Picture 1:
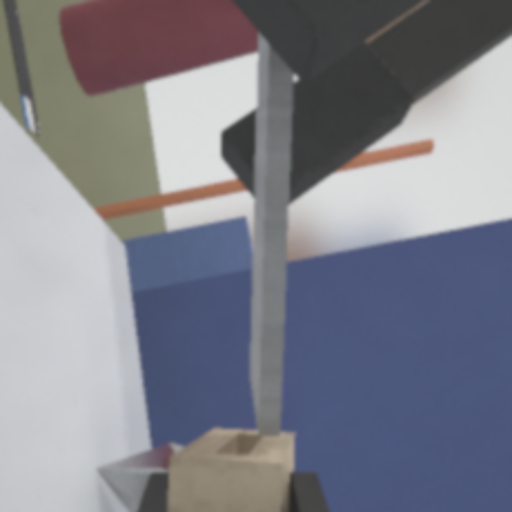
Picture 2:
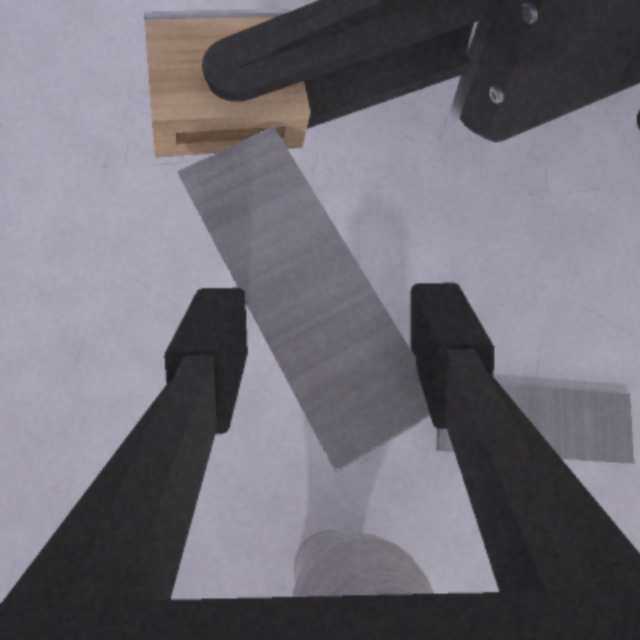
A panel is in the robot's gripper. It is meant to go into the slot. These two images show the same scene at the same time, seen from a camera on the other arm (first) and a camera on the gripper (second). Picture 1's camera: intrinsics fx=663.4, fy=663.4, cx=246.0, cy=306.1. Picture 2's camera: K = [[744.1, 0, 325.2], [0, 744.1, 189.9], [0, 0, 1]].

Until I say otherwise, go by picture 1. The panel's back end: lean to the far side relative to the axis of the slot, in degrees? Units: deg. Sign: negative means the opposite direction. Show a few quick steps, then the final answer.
If it were straight, the panel would be seen about 86° from end-on
It's seen about 67° from end-on
Its back end leans 86 - 67 = 19° to the near side, so its tip points to the far side
Final answer: -19

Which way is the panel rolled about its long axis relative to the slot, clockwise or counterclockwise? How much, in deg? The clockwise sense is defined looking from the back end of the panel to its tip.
counterclockwise, 10°

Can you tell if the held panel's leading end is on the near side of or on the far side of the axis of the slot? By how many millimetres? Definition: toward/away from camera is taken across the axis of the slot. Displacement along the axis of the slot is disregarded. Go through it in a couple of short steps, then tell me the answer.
Picture 1: tip at [263, 403], slot at [242, 442]
Picture 2: tip at [226, 151], slot at [231, 135]
Let g be the gap along the axis, d the offset away from picture 1's camera, and s the offset to the right in picture 1
s ≈ 3.2 mm
In picture 1 it looks 6.4 mm out along the axis: 0.99 g + 0.13 d = 6.4
In picture 2 it looks -1.5 mm across the axis (right is positive): -1.0 d + 0.01 s = -1.5
Solving: g = 6.3 mm, d = 1.5 mm
Final answer: far side, 1.5 mm

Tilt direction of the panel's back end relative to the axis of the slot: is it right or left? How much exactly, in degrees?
left, 1°

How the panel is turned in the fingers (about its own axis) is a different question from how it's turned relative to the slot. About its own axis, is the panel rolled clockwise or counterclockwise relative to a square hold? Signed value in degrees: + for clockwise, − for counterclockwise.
0

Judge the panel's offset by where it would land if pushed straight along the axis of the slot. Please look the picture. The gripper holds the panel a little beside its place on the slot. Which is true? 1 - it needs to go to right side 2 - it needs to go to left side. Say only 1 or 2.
2

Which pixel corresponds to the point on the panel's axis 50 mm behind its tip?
[273, 81]

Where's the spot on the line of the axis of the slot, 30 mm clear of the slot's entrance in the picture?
[249, 257]

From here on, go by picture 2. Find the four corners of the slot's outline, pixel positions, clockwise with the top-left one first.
[175, 132], [286, 126], [284, 137], [176, 144]

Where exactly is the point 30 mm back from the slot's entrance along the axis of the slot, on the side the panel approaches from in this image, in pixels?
[246, 249]

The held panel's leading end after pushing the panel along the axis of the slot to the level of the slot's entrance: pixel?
[223, 128]

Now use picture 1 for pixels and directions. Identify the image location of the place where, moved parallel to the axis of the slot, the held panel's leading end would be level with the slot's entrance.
[262, 442]

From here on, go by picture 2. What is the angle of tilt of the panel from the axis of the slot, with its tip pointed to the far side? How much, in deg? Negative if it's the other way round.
-1

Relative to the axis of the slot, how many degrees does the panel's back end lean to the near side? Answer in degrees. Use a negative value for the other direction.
-1
